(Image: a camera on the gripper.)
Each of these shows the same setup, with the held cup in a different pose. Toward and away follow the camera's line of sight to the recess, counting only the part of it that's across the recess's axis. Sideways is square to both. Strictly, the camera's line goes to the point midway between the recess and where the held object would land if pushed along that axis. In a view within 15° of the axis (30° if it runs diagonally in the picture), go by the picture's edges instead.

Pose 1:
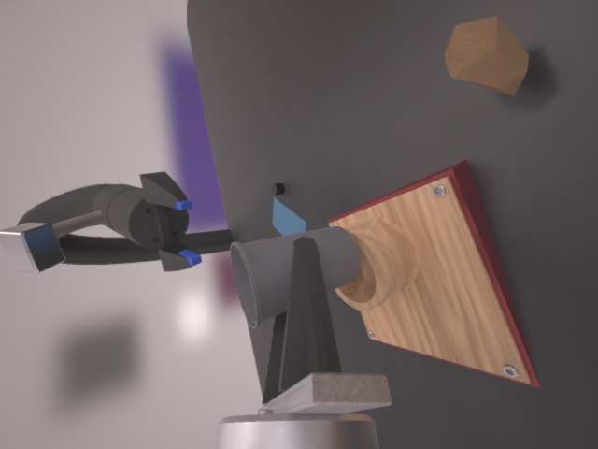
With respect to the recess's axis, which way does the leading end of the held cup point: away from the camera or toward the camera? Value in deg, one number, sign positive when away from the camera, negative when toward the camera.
-2
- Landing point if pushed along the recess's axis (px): (347, 251)
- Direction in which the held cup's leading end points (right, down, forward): [0.88, -0.19, 0.44]

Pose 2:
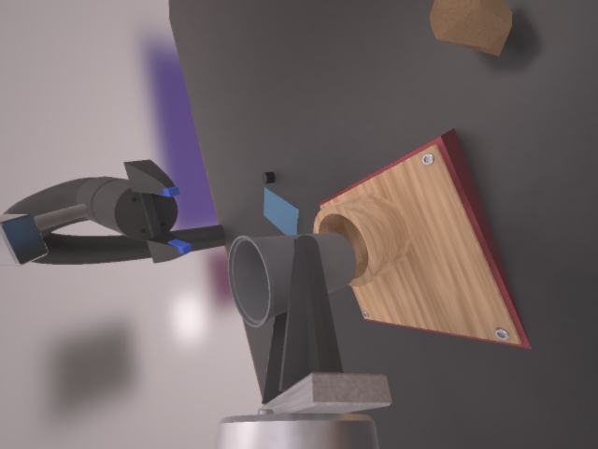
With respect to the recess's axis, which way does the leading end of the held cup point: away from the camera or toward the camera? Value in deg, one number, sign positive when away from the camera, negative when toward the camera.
11
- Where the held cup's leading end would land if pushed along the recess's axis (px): (341, 256)
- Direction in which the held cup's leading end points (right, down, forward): [0.78, -0.07, 0.63]

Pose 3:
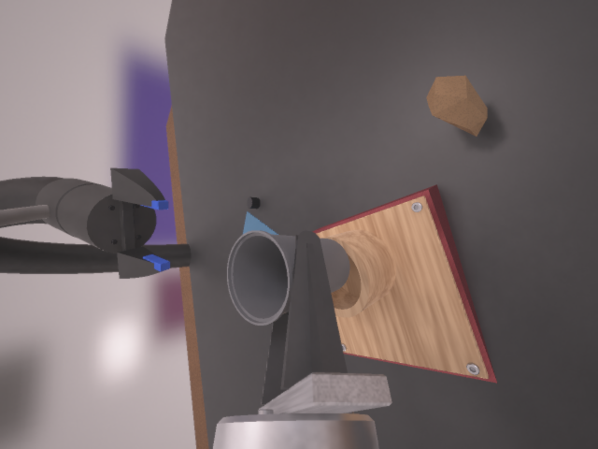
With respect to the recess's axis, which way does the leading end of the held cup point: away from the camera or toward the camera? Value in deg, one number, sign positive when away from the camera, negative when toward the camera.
13
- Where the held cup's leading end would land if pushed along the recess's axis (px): (330, 263)
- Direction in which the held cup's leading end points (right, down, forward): [0.62, 0.04, 0.78]

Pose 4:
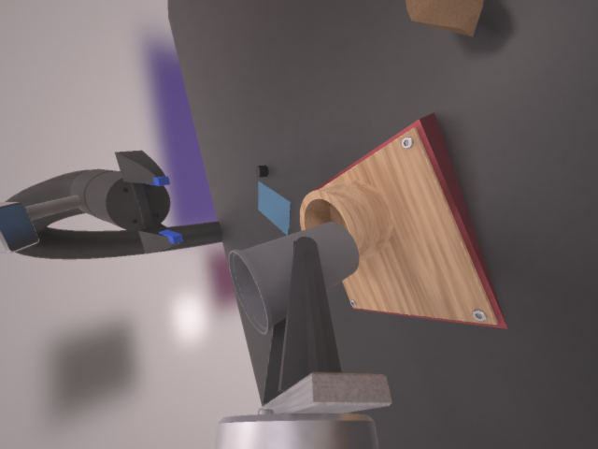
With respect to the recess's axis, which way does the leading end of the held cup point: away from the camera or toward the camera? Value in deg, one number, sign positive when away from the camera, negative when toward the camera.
0
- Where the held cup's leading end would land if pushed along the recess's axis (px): (337, 248)
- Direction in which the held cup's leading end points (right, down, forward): [0.81, -0.29, 0.51]

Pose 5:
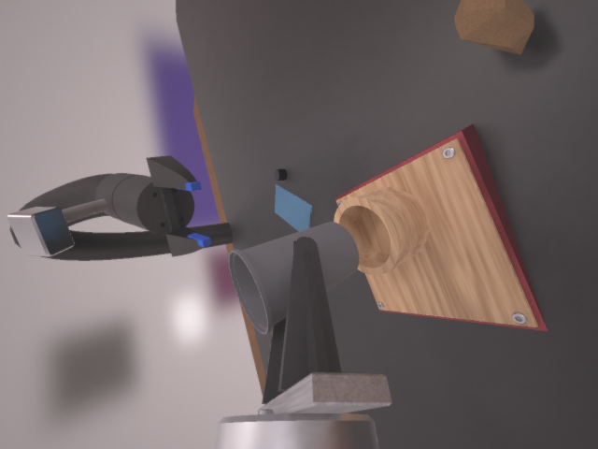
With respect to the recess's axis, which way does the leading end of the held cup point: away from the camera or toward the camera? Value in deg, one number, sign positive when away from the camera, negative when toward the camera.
0
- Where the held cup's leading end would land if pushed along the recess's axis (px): (361, 237)
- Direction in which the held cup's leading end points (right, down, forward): [0.81, -0.29, 0.51]

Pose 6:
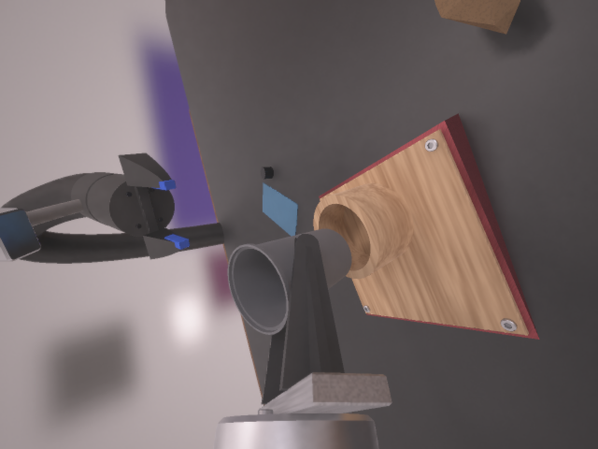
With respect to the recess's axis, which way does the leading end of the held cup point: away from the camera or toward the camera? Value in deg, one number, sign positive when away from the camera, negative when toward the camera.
18
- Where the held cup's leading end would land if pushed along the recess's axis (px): (333, 251)
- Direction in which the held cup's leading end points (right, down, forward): [0.64, -0.17, 0.75]

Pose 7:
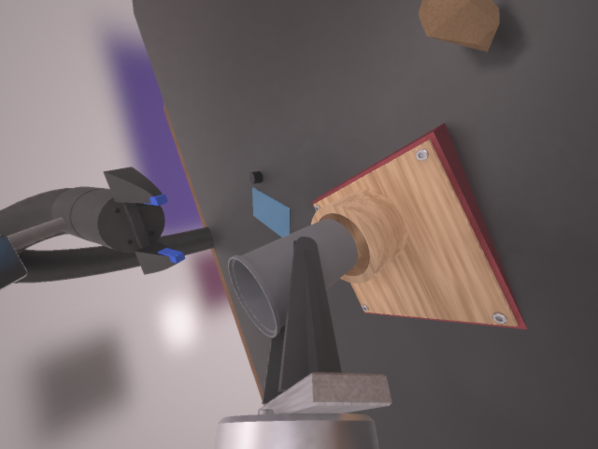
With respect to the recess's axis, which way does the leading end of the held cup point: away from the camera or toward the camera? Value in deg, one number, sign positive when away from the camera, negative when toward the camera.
0
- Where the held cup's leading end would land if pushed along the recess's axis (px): (340, 241)
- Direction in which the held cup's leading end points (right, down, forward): [0.75, -0.36, 0.55]

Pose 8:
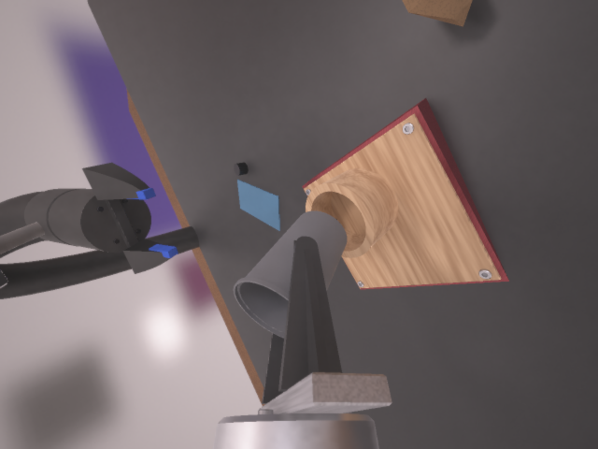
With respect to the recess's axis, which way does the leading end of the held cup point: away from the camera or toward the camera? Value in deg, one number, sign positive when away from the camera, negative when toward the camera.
6
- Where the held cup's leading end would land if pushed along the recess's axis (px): (333, 224)
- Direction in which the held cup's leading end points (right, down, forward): [0.45, -0.58, 0.68]
